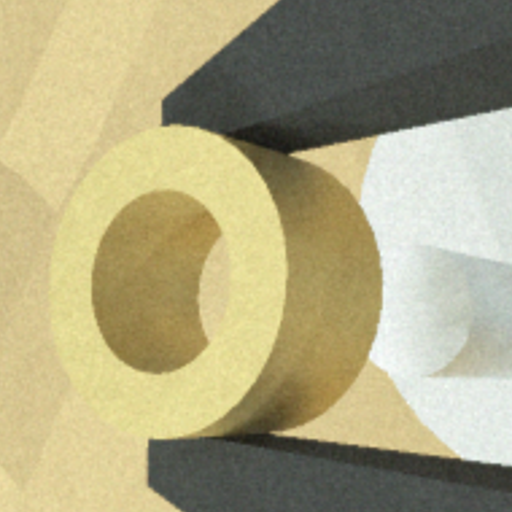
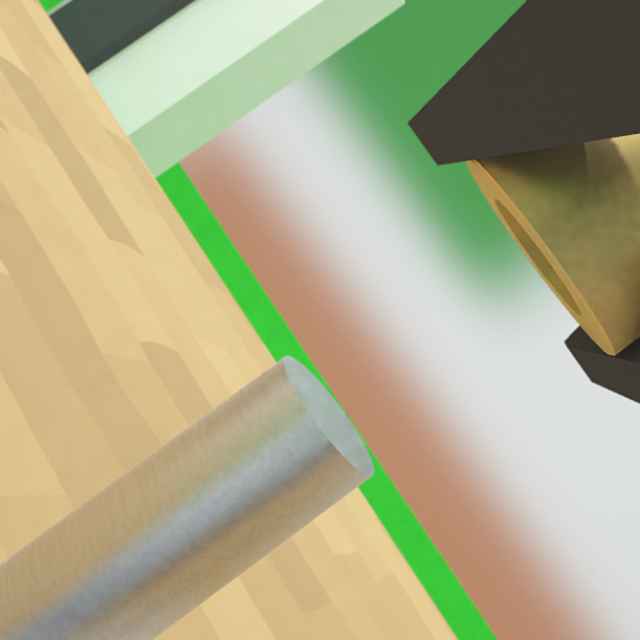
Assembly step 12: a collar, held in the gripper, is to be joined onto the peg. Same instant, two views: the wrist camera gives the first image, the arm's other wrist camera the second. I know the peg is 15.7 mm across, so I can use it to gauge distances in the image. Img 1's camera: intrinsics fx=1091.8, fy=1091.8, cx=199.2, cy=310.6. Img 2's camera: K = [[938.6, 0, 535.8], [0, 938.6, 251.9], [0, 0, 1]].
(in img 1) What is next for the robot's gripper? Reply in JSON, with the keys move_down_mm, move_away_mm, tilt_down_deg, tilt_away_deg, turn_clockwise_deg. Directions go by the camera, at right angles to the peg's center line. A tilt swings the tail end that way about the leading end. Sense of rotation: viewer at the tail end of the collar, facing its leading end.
{"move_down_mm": -0.1, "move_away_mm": -1.3, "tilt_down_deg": 0, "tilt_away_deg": 0, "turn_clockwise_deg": 0}
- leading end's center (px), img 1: (262, 293)
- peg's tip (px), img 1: (410, 310)
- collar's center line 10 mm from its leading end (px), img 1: (198, 286)
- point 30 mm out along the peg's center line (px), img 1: (261, 292)
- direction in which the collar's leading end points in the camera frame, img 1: [0.63, 0.06, 0.78]
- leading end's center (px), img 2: (537, 257)
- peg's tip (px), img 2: (329, 415)
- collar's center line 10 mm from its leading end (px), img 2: (609, 204)
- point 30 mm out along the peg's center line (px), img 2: (555, 249)
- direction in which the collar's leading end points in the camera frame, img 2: [-0.80, 0.59, -0.08]
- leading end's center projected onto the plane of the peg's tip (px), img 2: (329, 410)
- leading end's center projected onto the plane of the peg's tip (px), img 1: (400, 310)
